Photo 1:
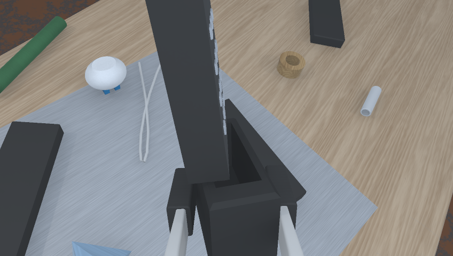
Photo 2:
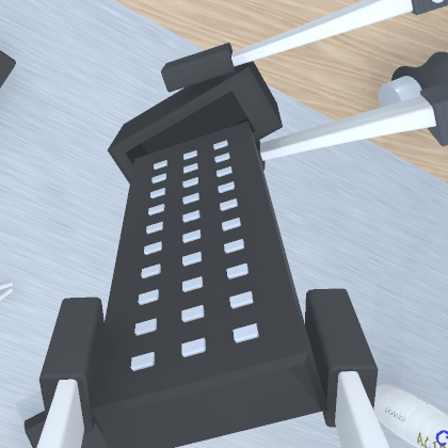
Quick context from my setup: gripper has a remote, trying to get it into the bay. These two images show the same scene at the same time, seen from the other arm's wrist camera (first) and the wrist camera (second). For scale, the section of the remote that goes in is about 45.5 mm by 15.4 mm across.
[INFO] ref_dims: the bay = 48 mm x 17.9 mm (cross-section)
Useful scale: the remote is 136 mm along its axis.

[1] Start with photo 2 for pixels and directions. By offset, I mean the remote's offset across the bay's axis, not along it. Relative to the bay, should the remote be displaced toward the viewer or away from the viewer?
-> Toward the viewer
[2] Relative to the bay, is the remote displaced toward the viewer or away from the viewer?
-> Away from the viewer
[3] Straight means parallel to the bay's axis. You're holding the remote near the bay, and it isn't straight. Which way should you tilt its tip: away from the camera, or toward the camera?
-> away
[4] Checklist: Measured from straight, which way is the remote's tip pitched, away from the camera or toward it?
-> The tip is pitched 3° toward the camera.
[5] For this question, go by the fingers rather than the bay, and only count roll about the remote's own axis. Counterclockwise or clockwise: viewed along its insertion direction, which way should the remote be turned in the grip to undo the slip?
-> It should be turned clockwise in the grip.
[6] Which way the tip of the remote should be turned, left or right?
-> It should be turned to the right.
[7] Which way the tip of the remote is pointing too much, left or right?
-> It points too much to the left.
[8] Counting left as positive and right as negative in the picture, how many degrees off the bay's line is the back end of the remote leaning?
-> -5°
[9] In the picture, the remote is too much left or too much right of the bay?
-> Too much right
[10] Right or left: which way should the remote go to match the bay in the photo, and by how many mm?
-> Left, 4.1 mm
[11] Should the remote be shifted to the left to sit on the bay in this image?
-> Yes
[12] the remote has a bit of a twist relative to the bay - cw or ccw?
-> cw
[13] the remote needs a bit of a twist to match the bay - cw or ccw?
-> ccw
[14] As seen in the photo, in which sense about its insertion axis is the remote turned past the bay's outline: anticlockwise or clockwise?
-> clockwise
